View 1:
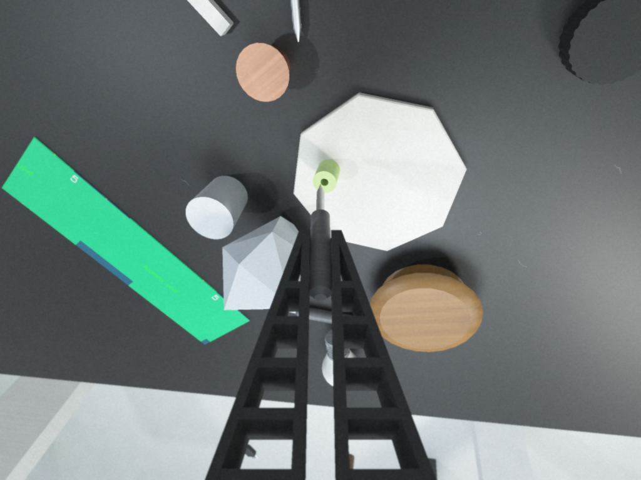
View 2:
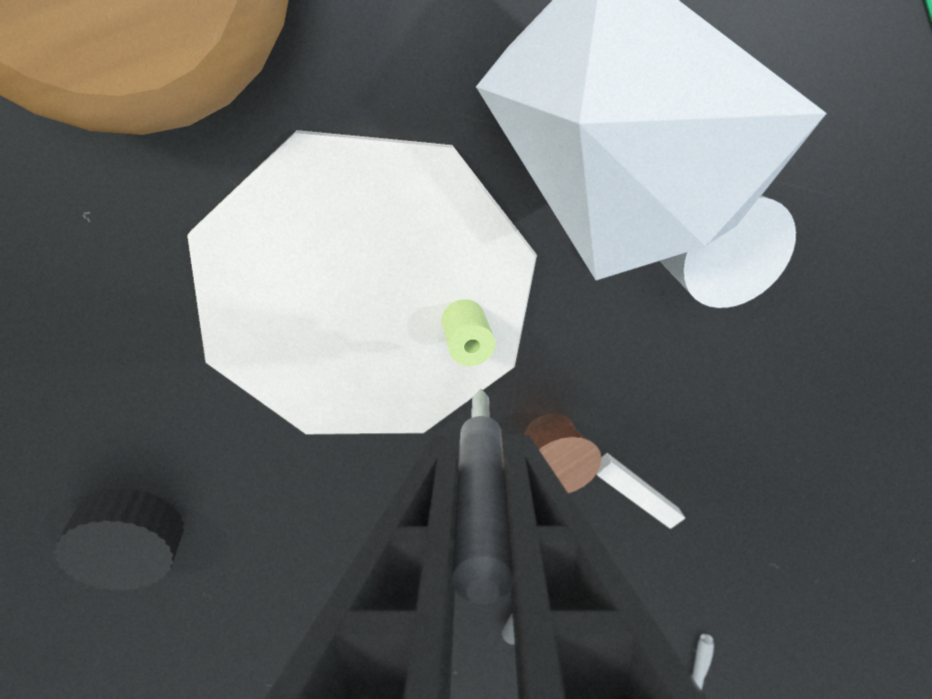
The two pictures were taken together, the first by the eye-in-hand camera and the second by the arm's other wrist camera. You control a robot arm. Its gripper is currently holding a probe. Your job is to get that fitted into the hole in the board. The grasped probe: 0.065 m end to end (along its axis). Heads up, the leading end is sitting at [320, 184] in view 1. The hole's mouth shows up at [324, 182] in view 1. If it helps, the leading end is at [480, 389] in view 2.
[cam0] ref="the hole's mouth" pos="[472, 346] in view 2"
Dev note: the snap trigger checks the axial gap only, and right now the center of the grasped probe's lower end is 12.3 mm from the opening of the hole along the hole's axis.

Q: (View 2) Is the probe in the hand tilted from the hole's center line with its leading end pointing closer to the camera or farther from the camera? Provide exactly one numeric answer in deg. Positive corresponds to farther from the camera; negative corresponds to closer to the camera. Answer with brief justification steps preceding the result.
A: If it were straight, the probe would be seen about 38° from end-on
It's seen about 25° from end-on
Its back end leans 38 - 25 = 13° closer to the camera, so its leading end points farther from the camera
Answer: 13
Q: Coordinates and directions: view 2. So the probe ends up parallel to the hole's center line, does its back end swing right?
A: Yes
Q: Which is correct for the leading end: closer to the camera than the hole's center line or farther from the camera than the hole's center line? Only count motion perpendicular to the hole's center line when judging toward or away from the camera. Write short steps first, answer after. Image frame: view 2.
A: View 2: leading end at [480, 389], hole at [472, 346]
View 1: leading end at [320, 184], hole at [324, 182]
Let g be the gap along the axis, d the offset away from view 2's camera, and s the offset to the right in view 2
s ≈ -1.3 mm
In view 2 it looks 10.7 mm out along the axis: 0.55 g + 0.84 d + 0.01 s = 10.7
In view 1 it looks 1.8 mm out along the axis: 0.48 g - 0.75 d + 0.45 s = 1.8
Solving: g = 12.3 mm, d = 4.7 mm
Answer: Farther
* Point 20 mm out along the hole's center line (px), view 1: [317, 201]
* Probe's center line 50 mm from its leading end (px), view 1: [320, 266]
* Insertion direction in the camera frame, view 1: [0.17, -0.58, 0.80]
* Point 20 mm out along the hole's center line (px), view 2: [486, 391]
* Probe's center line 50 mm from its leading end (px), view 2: [482, 522]
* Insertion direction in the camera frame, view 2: [-0.16, -0.52, 0.84]
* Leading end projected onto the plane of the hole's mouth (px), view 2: [472, 362]
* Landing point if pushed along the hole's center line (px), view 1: [324, 173]
